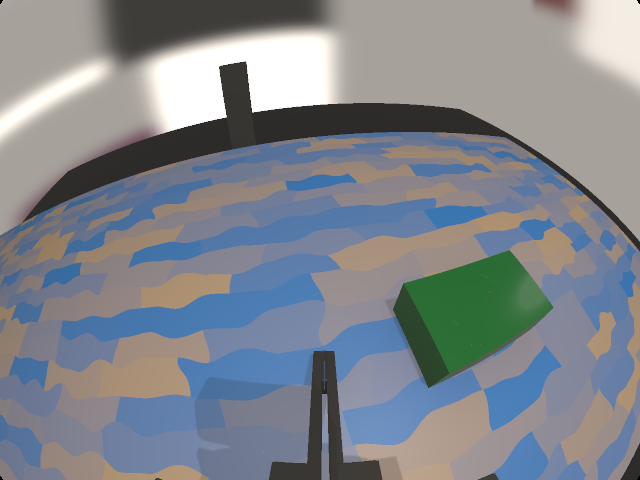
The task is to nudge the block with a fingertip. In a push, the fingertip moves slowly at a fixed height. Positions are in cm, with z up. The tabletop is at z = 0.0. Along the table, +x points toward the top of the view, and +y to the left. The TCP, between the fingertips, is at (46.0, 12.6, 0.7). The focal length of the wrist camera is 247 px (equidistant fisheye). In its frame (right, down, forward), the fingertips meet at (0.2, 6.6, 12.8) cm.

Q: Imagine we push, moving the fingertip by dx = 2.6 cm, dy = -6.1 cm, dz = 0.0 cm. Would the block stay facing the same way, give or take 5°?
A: No

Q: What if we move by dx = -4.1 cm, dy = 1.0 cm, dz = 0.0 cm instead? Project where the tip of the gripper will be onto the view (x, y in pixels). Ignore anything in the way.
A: (304, 428)
